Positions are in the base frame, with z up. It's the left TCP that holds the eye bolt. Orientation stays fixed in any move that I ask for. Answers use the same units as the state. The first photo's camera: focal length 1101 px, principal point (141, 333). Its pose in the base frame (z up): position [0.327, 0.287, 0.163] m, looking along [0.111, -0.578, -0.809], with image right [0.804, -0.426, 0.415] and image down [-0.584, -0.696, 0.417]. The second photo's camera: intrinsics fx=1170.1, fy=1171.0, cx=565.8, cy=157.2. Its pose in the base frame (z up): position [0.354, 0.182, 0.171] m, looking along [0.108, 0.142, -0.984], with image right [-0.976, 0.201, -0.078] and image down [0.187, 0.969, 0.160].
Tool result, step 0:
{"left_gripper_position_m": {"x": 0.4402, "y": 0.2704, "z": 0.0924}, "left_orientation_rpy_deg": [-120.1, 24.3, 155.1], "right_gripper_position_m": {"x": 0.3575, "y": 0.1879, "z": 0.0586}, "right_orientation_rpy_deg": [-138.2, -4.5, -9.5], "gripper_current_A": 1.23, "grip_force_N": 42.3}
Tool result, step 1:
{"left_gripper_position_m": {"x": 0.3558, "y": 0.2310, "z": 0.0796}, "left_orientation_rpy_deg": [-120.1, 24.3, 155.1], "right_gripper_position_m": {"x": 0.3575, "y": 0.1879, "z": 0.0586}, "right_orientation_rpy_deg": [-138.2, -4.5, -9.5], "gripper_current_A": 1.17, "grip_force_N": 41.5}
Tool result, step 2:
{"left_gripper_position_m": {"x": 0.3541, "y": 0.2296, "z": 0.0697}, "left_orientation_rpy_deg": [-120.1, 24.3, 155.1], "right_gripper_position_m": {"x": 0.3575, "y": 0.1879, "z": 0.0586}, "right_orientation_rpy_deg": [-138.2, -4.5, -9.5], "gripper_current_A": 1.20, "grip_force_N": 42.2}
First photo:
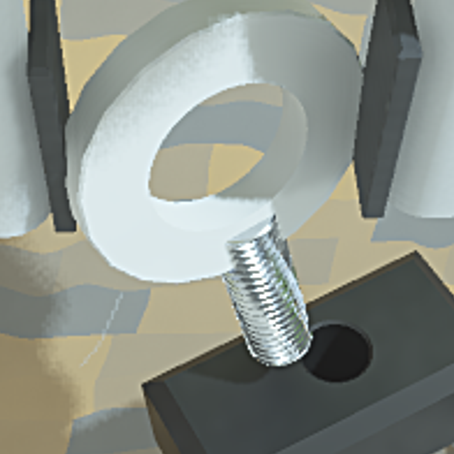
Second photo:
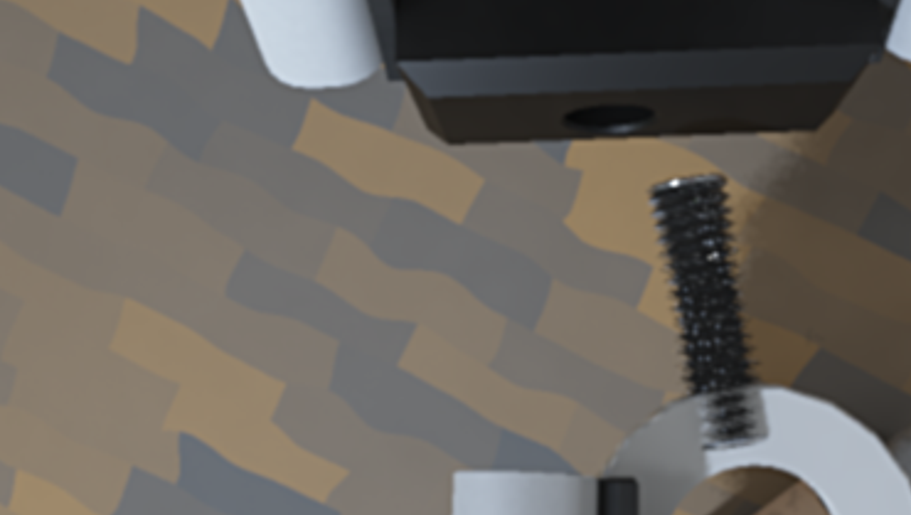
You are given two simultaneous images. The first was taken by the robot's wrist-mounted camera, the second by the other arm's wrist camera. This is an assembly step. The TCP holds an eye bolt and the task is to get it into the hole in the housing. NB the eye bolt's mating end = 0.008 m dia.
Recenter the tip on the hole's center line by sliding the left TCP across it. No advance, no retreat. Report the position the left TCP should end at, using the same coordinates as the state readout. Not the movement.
{"x": 0.3607, "y": 0.2279, "z": 0.0716}
